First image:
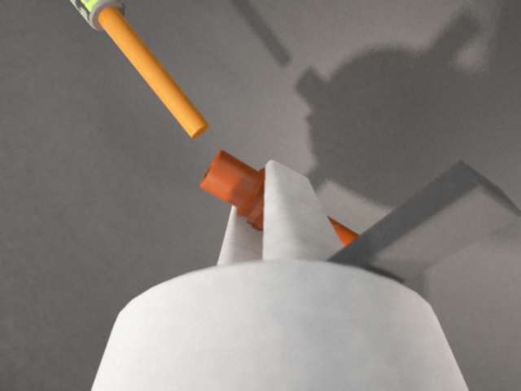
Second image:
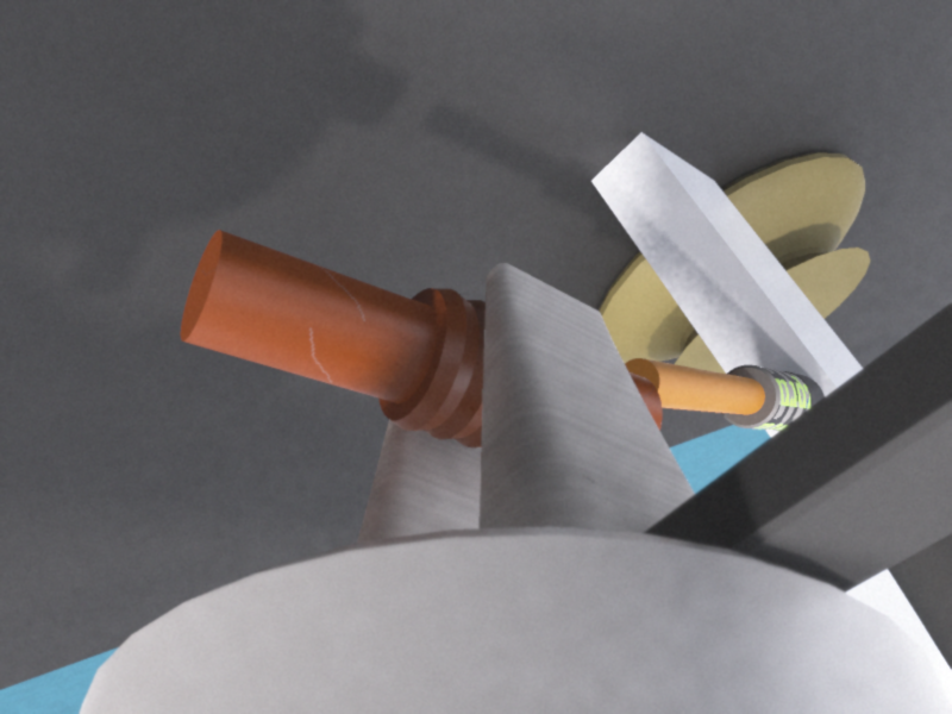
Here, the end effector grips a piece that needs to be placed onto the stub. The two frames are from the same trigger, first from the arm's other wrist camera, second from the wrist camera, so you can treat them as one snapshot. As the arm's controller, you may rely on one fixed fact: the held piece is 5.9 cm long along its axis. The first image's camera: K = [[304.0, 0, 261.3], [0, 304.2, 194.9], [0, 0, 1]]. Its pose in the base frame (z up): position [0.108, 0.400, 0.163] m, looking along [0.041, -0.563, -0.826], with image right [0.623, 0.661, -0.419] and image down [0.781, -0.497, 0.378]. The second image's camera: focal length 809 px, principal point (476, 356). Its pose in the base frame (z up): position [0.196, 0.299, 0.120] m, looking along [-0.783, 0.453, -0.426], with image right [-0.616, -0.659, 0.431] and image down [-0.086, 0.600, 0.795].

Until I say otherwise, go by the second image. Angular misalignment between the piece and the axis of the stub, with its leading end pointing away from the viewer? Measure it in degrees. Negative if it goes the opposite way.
-22

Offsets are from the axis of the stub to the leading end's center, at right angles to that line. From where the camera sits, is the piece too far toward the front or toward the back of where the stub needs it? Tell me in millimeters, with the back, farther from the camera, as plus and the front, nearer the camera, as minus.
-5.2 mm

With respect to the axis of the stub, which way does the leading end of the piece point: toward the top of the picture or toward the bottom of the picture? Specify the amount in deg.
11° down

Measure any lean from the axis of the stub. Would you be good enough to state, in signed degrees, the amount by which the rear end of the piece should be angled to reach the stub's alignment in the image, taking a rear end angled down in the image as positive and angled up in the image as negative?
+11°

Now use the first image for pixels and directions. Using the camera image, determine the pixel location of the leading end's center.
(209, 167)

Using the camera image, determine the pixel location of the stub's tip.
(200, 131)

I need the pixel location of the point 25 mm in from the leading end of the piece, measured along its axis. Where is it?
(276, 206)

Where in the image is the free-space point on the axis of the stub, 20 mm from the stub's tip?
(238, 179)

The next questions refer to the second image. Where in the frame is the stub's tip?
(637, 381)

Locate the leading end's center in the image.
(628, 424)

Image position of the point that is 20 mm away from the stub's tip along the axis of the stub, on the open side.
(568, 372)

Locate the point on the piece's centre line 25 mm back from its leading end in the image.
(475, 374)

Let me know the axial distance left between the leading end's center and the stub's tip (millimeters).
12.1

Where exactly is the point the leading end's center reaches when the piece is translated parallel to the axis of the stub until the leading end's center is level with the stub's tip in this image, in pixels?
(666, 426)

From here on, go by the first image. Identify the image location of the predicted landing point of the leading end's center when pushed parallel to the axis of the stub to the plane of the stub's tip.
(185, 136)

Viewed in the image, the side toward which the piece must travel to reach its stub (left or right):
Right

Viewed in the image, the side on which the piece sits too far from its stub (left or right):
Left

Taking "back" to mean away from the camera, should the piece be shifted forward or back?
back

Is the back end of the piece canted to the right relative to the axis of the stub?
Yes

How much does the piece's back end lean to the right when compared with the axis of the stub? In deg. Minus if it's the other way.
21
